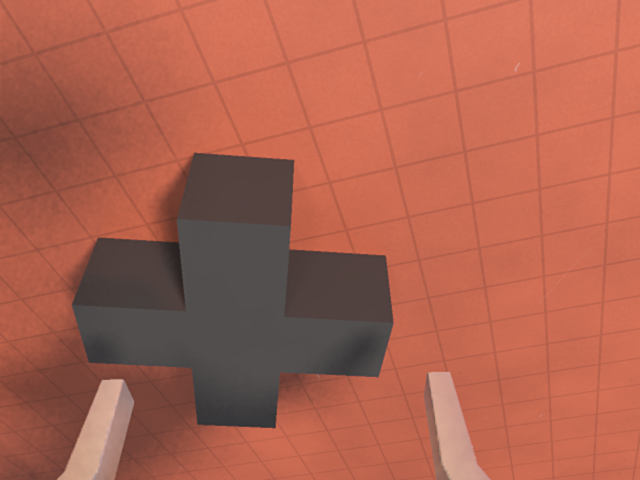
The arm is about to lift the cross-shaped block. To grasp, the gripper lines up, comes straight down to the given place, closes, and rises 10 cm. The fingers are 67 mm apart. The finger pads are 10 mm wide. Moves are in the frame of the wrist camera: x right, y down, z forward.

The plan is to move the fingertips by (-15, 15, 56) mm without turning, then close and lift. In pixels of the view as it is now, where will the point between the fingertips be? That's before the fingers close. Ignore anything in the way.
(242, 390)

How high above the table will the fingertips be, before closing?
22 mm

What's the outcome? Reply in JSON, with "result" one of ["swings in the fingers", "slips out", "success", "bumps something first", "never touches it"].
{"result": "success"}

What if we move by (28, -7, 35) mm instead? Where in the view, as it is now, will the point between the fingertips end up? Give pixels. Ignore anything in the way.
(384, 334)

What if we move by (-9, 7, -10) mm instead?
(231, 433)
